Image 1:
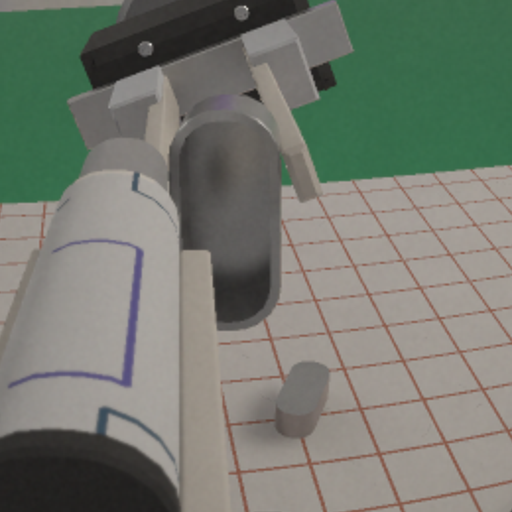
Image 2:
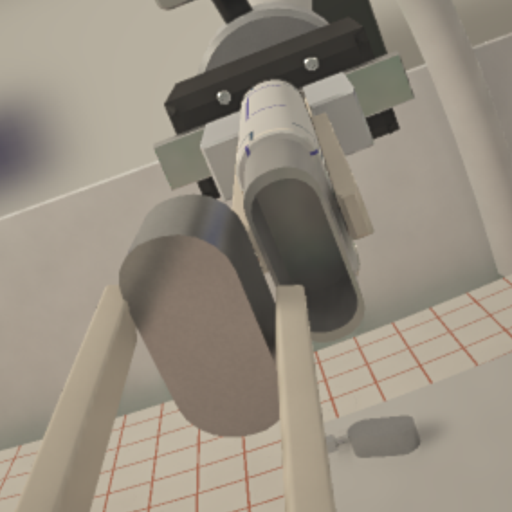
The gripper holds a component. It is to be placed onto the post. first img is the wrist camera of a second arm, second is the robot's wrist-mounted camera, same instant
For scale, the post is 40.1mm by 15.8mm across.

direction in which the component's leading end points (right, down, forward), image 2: [0.06, -0.32, 0.94]

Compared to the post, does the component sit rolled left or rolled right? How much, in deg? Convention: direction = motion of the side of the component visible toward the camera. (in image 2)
right, 2 deg

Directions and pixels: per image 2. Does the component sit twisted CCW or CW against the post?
It sits twisted 2° CW.
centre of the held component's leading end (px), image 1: (225, 225)

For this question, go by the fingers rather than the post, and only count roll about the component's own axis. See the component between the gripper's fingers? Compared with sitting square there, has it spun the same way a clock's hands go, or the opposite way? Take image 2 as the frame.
It has spun the opposite way to a clock's hands, by 19°.

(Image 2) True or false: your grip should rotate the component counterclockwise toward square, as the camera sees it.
False

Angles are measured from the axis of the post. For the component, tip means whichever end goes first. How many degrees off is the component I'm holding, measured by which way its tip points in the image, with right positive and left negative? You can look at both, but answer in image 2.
5°

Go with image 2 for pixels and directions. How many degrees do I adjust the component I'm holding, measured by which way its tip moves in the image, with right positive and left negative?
-5°
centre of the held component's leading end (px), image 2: (217, 296)
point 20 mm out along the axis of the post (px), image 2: (313, 302)
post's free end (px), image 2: (305, 259)
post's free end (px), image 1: (126, 238)
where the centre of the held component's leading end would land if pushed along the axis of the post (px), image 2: (218, 286)
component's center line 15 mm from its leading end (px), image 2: (206, 339)
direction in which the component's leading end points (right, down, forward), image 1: [-0.12, 0.15, -0.98]

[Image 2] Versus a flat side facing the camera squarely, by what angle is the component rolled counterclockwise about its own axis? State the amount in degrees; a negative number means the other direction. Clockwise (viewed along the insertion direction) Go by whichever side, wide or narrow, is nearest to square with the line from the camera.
32

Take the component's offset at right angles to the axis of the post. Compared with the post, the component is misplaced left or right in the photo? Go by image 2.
Left

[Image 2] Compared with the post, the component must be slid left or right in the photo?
Right
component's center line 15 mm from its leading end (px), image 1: (230, 202)

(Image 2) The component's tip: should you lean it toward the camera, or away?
away
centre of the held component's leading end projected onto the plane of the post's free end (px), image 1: (226, 235)

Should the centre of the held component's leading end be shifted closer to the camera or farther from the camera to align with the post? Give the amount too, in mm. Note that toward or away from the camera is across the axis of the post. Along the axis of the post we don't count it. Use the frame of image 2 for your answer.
closer, 6 mm

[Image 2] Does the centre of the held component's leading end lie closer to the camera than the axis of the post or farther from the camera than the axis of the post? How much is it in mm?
farther, 6 mm

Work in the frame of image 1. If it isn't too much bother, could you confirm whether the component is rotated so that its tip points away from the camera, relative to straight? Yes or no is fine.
No
